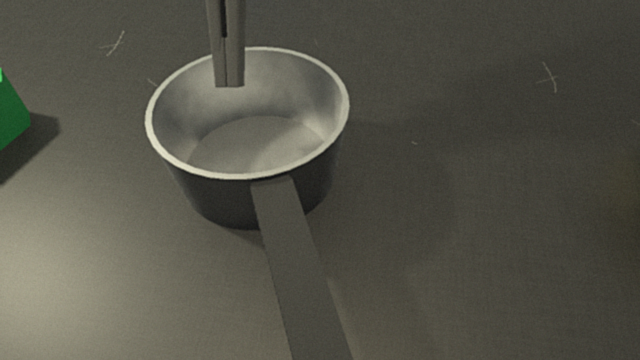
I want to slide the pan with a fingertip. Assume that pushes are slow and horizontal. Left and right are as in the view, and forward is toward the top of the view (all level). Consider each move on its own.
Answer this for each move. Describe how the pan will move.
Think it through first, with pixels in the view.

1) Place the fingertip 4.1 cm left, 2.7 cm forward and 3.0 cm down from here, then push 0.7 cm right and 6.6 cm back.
Center of mass: (257, 152)
Path: (185, 98) to (176, 166)
Looking along the push, its line passes 5.0 cm right of the center of mass.
Pushing on the right turns it counterclockwise.
Answer: It slides, and turns counterclockwise by about 35° (seen from above).

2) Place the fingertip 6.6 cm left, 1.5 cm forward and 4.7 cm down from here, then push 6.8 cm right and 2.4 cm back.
Center of mass: (257, 152)
Path: (153, 127) to (243, 149)
Looking along the push, its line passes 1.2 cm left of the center of mass.
Pushing on the left turns it clockwise.
Answer: It slides, and turns clockwise by about 10° (seen from above).

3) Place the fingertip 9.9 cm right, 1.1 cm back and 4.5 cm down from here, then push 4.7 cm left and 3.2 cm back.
Center of mass: (257, 152)
Path: (383, 149) to (314, 185)
Looking along the push, its line passes 3.4 cm left of the center of mass.
Pushing on the left turns it clockwise.
Answer: It slides, and turns clockwise by about 5° (seen from above).
